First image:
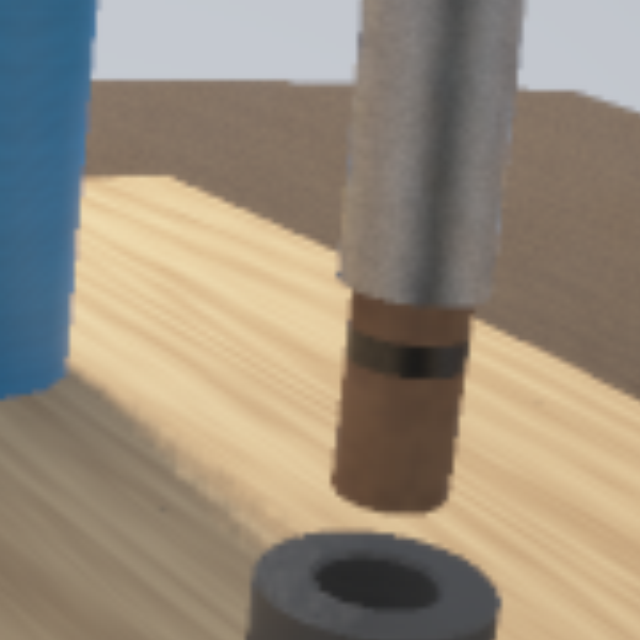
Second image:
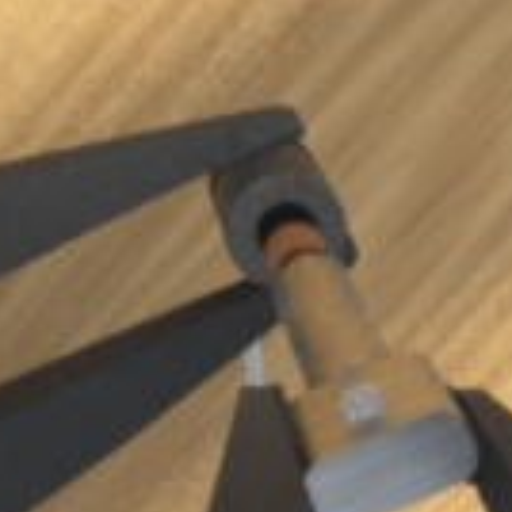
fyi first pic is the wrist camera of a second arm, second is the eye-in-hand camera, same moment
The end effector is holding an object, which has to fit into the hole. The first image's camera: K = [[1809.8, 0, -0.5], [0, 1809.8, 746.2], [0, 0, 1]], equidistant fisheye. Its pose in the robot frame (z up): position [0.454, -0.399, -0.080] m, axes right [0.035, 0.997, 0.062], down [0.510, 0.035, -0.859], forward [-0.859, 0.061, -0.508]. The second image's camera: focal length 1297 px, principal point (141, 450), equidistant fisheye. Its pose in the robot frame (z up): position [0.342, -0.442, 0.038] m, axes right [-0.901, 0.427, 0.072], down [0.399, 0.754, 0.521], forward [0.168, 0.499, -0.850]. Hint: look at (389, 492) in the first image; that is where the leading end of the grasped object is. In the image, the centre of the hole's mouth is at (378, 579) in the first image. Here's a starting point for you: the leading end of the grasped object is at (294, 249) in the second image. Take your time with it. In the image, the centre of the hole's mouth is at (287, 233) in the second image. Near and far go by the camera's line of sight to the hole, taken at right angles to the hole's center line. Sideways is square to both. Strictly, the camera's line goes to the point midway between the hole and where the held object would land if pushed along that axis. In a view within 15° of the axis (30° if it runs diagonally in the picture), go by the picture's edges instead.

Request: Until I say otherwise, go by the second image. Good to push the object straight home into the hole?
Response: Yes. It's lined up and straight, so slide it straight in.
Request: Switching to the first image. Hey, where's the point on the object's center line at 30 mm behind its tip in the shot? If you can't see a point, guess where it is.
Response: (437, 58)
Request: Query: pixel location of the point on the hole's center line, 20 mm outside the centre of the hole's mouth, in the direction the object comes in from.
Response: (411, 306)
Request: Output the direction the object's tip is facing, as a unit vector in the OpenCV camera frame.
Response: [-0.03, 0.86, 0.51]
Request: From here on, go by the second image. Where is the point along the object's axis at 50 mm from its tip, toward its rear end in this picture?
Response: (370, 423)
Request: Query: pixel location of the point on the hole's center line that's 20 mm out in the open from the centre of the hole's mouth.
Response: (311, 287)
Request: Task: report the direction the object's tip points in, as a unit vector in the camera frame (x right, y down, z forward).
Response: [-0.05, -0.50, 0.87]
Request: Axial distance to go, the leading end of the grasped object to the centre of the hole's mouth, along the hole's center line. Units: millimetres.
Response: 6.6 mm
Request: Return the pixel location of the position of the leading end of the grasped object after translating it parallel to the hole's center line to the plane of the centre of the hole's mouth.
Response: (287, 233)
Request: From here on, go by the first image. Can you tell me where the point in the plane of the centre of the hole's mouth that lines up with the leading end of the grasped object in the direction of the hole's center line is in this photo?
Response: (378, 579)
